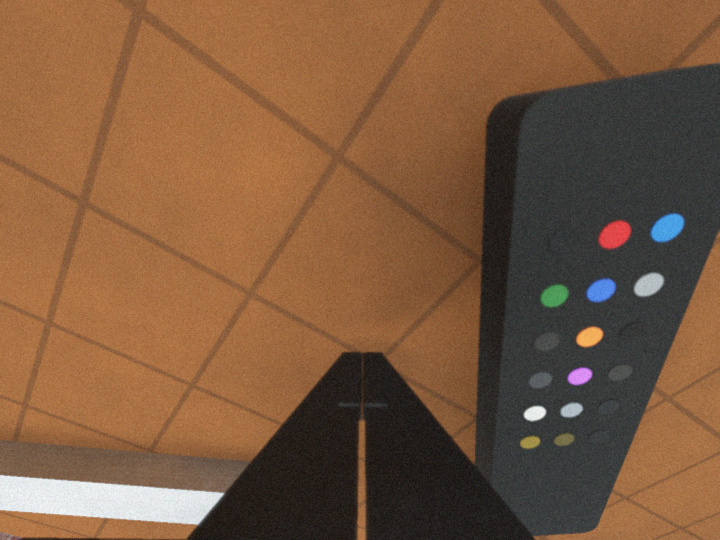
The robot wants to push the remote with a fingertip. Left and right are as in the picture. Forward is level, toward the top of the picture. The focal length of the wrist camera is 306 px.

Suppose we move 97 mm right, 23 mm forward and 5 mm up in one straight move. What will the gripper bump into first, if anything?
The remote

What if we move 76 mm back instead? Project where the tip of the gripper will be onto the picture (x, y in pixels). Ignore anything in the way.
(361, 485)

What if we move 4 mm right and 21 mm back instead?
(371, 402)

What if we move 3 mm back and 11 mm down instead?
(362, 343)

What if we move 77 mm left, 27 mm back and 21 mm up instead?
(121, 468)
